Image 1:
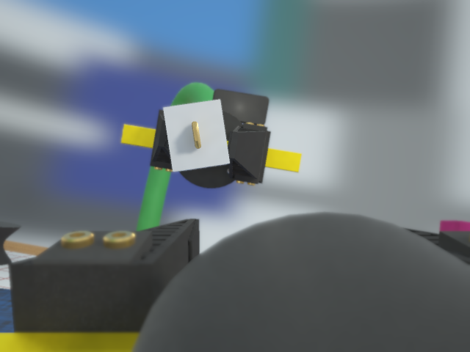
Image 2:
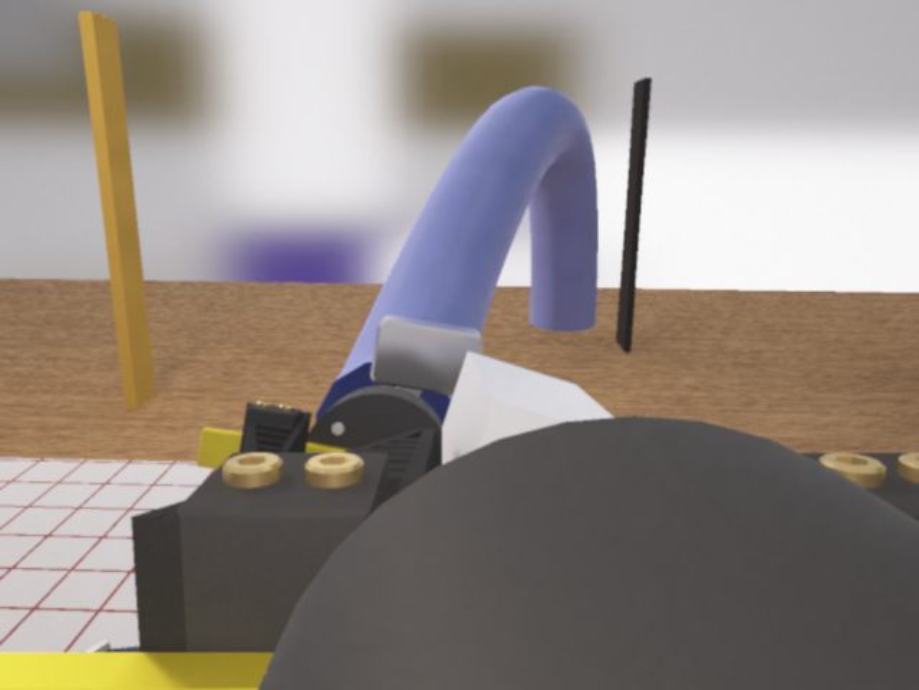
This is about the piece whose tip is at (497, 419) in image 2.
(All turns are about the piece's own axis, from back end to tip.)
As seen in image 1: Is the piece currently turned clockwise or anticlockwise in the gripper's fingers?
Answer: Anticlockwise

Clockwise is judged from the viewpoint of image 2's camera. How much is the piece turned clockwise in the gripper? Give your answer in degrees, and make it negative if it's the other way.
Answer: +18
